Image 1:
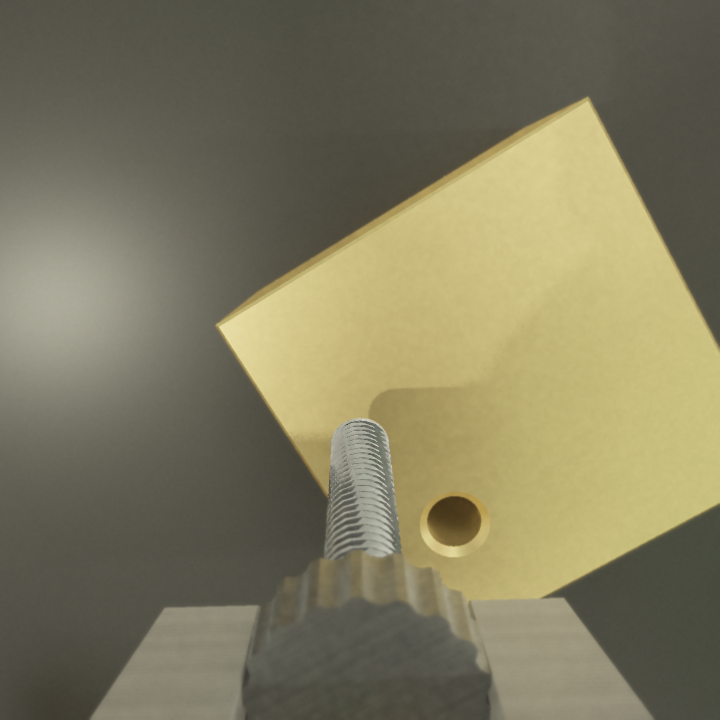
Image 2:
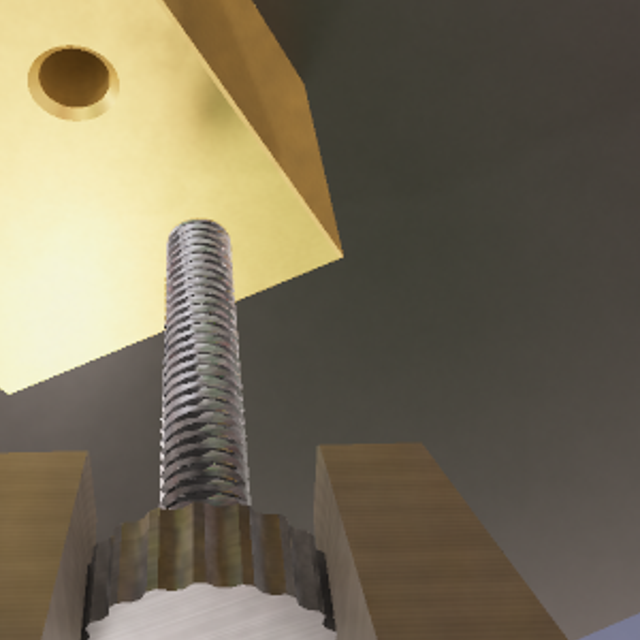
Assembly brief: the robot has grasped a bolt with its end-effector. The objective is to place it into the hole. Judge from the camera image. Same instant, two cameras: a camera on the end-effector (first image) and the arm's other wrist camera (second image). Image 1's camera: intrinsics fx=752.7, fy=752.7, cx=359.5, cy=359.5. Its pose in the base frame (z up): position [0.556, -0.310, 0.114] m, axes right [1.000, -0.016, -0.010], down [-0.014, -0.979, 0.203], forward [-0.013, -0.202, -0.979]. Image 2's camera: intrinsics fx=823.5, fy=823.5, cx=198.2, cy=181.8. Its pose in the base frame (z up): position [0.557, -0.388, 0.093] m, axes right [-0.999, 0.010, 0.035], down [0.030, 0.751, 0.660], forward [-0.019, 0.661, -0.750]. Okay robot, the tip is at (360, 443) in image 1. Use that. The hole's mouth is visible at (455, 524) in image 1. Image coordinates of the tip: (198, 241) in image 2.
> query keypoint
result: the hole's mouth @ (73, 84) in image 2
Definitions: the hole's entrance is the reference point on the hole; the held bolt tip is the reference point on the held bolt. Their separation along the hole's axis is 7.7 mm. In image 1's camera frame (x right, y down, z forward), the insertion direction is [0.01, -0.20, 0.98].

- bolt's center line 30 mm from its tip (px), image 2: (206, 552)
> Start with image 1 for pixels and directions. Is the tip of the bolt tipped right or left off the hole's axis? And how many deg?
0 deg
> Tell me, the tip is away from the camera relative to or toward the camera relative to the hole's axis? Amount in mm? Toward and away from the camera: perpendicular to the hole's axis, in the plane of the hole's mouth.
toward, 13.7 mm
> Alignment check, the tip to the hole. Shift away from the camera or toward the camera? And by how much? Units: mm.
away, 13.7 mm
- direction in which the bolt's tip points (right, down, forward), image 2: [-0.02, -0.58, 0.82]
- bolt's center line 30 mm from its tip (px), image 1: (364, 637)
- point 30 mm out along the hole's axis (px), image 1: (499, 689)
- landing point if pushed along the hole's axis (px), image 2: (195, 186)
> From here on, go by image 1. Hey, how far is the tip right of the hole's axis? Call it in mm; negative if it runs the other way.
-8.8
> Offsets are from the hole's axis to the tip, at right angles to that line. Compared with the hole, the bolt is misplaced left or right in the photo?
Left
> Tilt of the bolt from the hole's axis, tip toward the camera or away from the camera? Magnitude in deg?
toward, 6 deg
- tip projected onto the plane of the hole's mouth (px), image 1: (360, 421)
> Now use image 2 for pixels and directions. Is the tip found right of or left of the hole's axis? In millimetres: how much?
right, 11.6 mm
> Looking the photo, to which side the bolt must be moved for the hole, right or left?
Left
